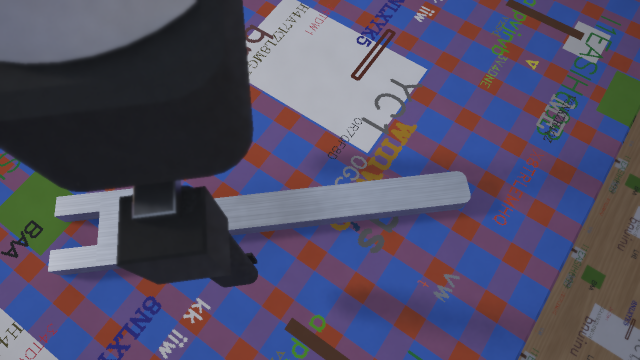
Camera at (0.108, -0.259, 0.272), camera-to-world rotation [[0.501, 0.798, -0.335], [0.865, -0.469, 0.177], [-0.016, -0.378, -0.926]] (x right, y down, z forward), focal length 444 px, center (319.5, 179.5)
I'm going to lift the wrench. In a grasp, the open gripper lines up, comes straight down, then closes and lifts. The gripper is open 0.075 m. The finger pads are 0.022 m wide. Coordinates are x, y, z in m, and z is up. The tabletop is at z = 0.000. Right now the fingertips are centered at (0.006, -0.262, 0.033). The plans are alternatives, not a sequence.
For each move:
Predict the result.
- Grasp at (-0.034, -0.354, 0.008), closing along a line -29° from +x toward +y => It swings in the fingers, since they grip too far from its center of mass.
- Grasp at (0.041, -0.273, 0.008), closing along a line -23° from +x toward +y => A finger hits the wrench on the way in.
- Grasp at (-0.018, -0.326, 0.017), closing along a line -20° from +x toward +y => The fingers miss it, and close on air.
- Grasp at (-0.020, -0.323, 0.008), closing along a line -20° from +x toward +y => It swings in the fingers, since they grip too far from its center of mass.
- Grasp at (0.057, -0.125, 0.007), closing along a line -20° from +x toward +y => It swings in the fingers, since they grip too far from its center of mass.
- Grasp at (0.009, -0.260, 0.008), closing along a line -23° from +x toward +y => It's held firmly, and lifts cleanly.
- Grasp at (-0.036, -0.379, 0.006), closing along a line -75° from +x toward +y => A finger hits the wrench on the way in.
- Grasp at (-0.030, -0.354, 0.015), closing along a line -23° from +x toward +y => The fingers miss it, and close on air.
